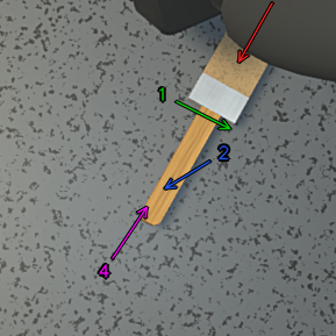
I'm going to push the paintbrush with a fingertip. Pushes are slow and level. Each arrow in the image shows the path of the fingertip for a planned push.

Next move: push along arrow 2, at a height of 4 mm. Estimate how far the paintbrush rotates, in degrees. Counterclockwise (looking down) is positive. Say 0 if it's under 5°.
-7
